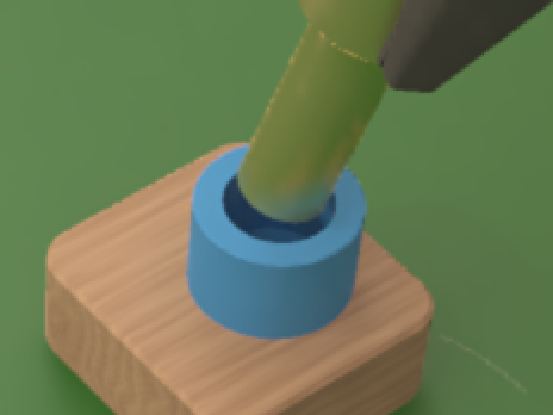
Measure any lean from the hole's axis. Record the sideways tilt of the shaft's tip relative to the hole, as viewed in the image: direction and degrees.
Left, 15°
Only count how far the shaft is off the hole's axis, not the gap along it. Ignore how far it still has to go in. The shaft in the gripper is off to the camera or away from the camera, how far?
Away from the camera, 1 mm.
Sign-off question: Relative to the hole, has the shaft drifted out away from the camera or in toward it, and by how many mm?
Out away from the camera, 1 mm
